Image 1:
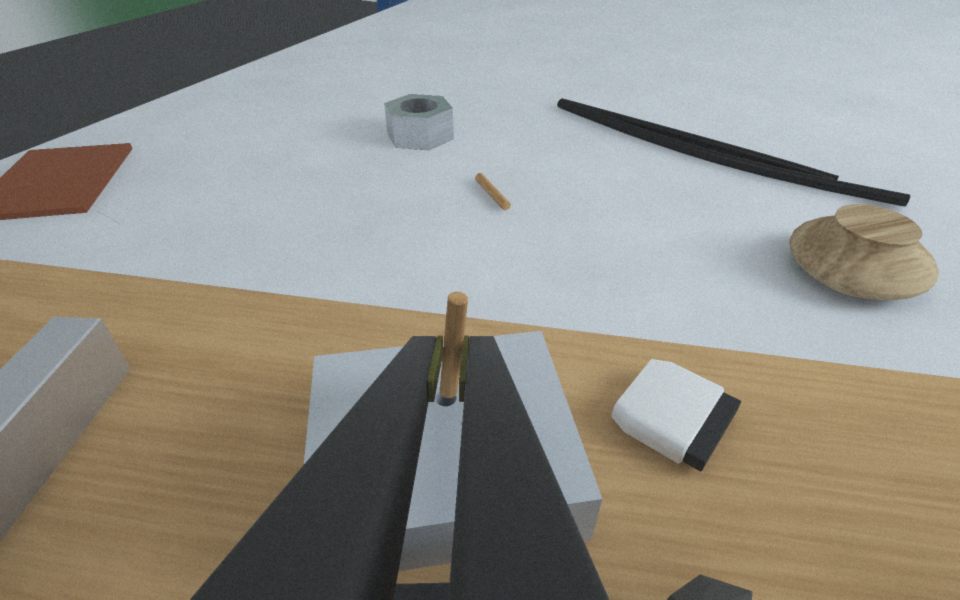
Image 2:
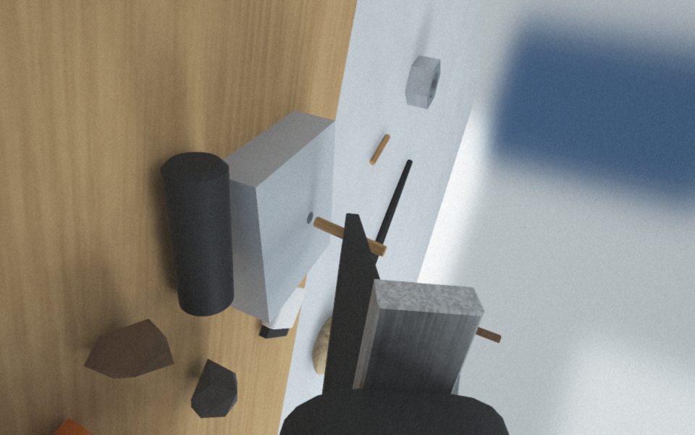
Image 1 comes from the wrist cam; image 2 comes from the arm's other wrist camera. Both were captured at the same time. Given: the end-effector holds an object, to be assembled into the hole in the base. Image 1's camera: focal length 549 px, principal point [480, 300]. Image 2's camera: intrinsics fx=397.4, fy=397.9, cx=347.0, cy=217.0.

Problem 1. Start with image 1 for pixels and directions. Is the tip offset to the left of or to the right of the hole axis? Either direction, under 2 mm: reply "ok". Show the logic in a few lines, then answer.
Tip at [448, 391], hole at [446, 398]
Gap along the axis ≈ 3.1 mm
Pushed straight in, it lands at [448, 398]
Its miss has a component of 2.6 px to the right
Scale that way ≈ 3.43 px/mm
Offset = 2.6 / 3.43 = 0.8 mm
=> ok
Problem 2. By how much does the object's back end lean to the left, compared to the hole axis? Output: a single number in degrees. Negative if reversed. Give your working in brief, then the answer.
Tip at [448, 391]
30 mm back along its center line: [456, 313]
If it were straight, that would be at [444, 313]
The difference has a component of 12.4 px to the right
At about 3.94 px/mm, that's 12.4 / 3.94 = 3.1 mm
Its back end leans asin(3.1 / 30) = 6° that way, so its tip points to the left
=> -6
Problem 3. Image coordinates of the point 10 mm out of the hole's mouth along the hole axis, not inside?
[444, 374]
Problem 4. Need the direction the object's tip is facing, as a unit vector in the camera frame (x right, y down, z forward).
[-0.10, 0.77, 0.63]
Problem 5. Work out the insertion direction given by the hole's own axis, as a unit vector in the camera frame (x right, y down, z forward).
[0.00, 0.77, 0.64]
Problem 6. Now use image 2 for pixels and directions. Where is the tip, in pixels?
[315, 221]
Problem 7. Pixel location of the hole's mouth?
[310, 217]
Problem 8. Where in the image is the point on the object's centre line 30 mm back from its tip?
[374, 247]
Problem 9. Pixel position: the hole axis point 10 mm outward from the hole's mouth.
[329, 224]
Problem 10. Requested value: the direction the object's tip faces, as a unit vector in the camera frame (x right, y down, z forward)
[-0.89, -0.38, 0.23]
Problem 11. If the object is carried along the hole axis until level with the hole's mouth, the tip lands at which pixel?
[309, 219]
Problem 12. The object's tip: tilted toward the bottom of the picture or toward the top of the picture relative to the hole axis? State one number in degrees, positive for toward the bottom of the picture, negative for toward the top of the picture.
-5
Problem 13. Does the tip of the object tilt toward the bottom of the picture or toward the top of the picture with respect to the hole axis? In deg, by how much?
Up, 5°
